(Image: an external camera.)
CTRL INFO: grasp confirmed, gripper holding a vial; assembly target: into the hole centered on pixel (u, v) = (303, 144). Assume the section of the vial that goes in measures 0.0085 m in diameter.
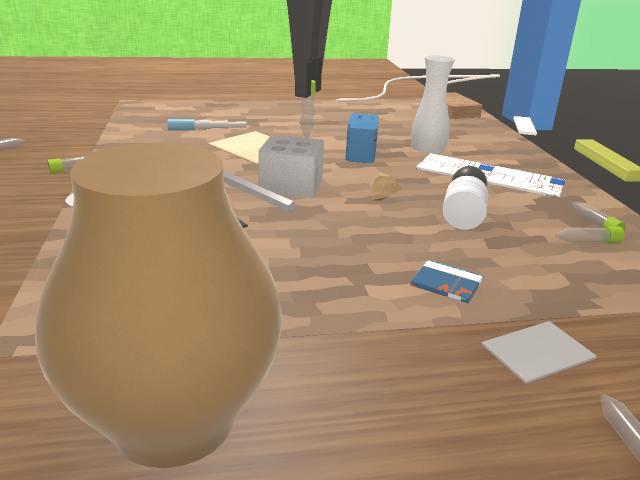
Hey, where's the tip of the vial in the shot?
[306, 138]
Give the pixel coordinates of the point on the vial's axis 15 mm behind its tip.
[307, 118]
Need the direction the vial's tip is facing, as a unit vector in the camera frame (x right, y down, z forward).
[-0.04, 0.89, 0.45]
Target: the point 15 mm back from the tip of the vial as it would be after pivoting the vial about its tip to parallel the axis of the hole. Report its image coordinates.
[307, 118]
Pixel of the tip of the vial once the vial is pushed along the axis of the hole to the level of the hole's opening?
[306, 141]
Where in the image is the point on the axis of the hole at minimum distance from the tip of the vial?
[303, 141]
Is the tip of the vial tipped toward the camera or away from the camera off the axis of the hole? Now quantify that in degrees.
0°
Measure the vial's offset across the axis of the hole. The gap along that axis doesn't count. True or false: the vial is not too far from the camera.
False
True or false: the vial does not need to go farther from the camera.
True
